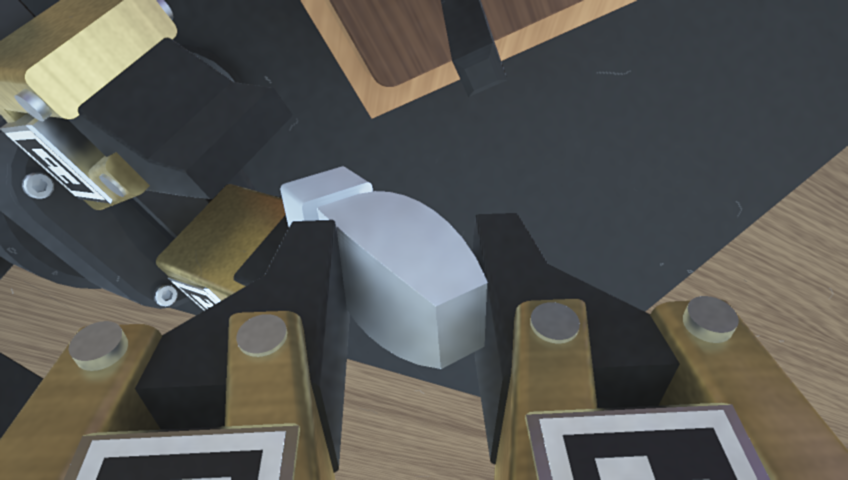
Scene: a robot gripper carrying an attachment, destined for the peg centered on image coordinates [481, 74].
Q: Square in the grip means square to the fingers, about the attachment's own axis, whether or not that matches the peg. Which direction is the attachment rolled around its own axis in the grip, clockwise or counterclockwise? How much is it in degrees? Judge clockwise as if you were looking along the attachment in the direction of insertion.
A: 4° counterclockwise
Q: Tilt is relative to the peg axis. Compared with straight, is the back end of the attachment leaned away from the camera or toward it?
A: Toward the camera
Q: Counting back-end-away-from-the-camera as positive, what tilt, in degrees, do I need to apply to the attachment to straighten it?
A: 15 degrees
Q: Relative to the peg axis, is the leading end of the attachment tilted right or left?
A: Left
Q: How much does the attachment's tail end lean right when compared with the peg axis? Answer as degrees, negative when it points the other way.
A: 30
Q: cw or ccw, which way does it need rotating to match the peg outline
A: ccw
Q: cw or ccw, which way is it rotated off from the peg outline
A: cw
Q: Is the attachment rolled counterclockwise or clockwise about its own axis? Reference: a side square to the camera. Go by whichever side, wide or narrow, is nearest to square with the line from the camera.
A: Clockwise
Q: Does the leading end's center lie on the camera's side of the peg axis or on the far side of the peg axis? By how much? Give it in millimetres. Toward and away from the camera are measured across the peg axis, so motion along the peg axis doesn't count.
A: 14.5 mm to the far side
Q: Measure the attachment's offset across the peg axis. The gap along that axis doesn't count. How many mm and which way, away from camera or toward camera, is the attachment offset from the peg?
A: 14.5 mm away from the camera.
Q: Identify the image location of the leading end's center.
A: (319, 206)
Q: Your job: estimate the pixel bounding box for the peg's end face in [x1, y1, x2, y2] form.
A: [464, 58, 497, 90]
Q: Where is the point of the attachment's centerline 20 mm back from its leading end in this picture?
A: (378, 255)
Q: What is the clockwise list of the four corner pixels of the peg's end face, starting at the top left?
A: (464, 69), (488, 58), (497, 80), (474, 90)
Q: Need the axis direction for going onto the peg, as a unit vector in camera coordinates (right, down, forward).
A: [-0.04, -0.67, 0.74]
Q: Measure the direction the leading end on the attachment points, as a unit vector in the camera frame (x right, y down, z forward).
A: [-0.54, -0.38, 0.75]
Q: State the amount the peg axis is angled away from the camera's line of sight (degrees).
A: 27
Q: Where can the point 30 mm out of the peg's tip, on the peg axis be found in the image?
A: (509, 179)
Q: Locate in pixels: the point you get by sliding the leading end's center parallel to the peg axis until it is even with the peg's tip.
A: (327, 151)
